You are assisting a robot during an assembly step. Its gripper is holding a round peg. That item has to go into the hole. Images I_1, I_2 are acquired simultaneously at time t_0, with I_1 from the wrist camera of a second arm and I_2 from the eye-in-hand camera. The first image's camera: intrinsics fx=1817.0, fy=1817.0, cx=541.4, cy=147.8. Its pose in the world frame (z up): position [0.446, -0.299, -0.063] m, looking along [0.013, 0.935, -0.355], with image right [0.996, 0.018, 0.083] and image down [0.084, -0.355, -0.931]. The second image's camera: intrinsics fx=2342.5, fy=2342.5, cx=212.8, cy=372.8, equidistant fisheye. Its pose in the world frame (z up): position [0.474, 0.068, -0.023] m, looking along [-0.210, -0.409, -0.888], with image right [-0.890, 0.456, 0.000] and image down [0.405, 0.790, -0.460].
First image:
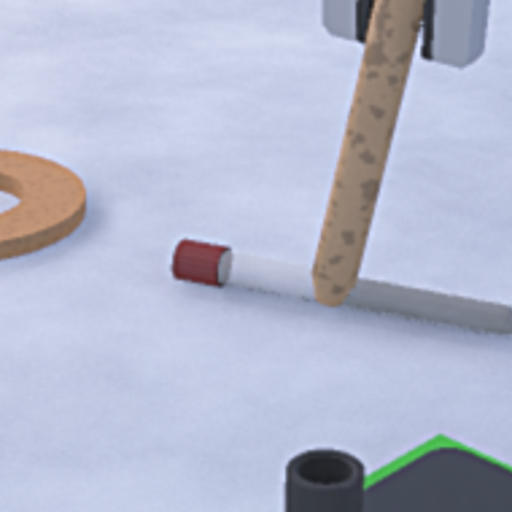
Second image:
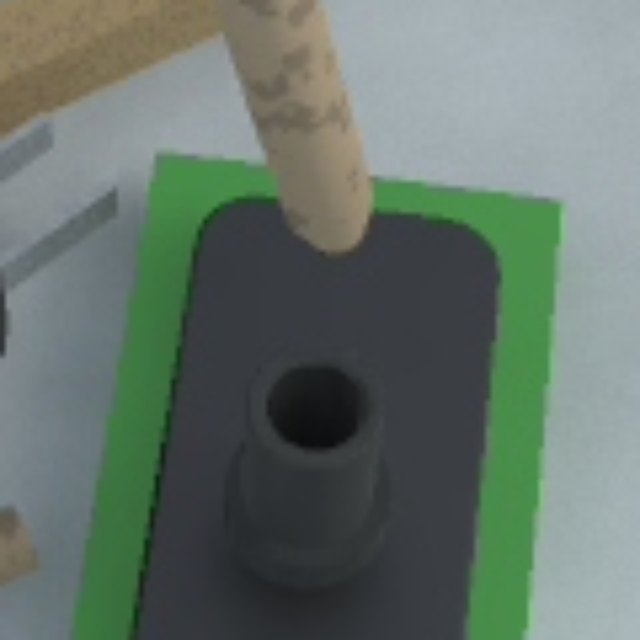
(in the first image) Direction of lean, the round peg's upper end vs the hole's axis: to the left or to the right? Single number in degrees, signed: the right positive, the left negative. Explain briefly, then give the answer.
Tip at (328, 298)
50 mm back along its center line: (392, 35)
If it were straight, that would be at (341, 16)
The difference has a component of 51.7 px to the right
At about 6.34 px/mm, that's 51.7 / 6.34 = 8.2 mm
Its upper end leans asin(8.2 / 50) = 9° that way, so its tip points to the left
So: +9

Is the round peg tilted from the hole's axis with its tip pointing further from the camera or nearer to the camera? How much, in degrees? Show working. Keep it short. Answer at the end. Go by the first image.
If it were straight, the round peg would be seen about 64° from end-on
It's seen about 58° from end-on
Its upper end leans 64 - 58 = 6° nearer to the camera, so its tip points further from the camera
So: further, 6°

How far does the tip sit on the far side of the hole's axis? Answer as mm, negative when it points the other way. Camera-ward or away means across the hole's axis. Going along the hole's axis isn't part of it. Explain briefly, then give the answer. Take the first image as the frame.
The first image: tip at (328, 298), hole at (325, 467)
The second image: tip at (336, 230), hole at (315, 404)
Let g be the gap along the axis, d the offset away from the first image's camera, and s the offset to the right in the first image
s ≈ -0.8 mm
In the first image it looks 28.2 mm out along the axis: 0.86 g + 0.52 d = 28.2
In the second image it looks 15.3 mm out along the axis: 0.45 g - 0.7 d - 0.56 s = 15.3
Solving: g = 32.9 mm, d = -0.1 mm
So: -0.1
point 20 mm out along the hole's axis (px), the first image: (330, 366)
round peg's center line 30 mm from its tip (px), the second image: (276, 31)
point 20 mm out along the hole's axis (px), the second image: (323, 306)
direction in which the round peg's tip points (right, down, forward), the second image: [0.20, 0.45, 0.87]
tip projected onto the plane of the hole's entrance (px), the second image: (321, 399)
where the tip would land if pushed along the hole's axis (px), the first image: (321, 467)
